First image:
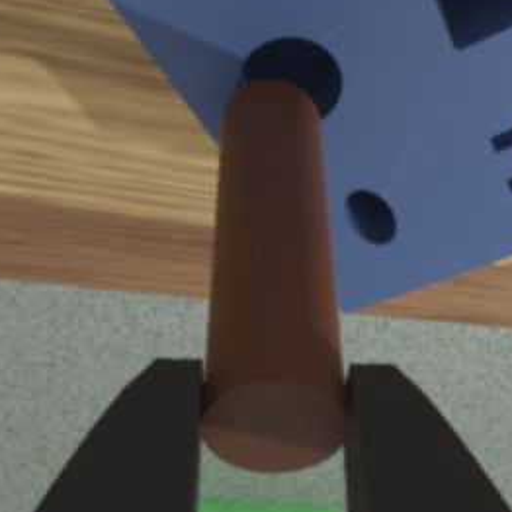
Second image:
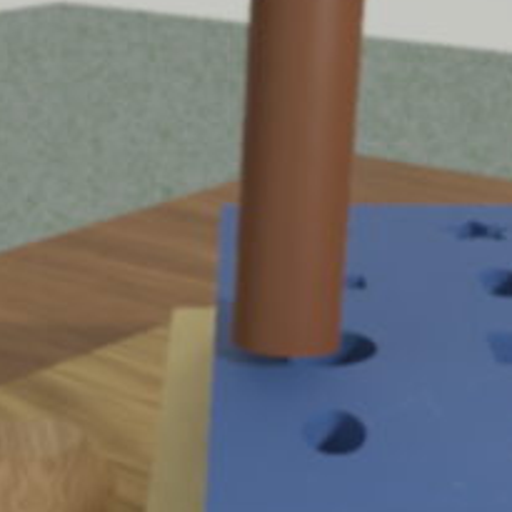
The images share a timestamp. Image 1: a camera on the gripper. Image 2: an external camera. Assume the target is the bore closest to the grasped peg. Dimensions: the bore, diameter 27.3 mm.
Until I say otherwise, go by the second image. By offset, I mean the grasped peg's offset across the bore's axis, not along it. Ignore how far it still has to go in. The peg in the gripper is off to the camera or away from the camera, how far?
To the camera, 6.7 mm.
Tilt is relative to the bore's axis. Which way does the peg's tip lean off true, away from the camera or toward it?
Toward
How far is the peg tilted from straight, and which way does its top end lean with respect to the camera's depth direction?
6 degrees, top end away from the camera
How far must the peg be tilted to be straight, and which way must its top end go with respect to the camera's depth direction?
6 degrees, top end toward the camera
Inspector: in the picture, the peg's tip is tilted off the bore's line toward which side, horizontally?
Left
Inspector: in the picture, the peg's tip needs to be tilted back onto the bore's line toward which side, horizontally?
Right
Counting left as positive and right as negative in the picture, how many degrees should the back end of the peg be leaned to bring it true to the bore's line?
3°
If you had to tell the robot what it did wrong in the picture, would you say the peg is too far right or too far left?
I'd say it's too far left.
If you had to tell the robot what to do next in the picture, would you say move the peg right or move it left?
I'd say move it right.
